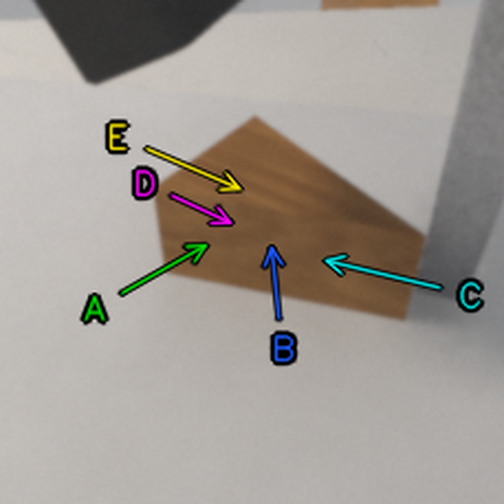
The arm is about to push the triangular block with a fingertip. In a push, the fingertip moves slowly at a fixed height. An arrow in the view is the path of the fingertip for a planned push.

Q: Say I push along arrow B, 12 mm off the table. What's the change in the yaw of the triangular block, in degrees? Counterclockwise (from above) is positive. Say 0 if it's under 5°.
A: 0
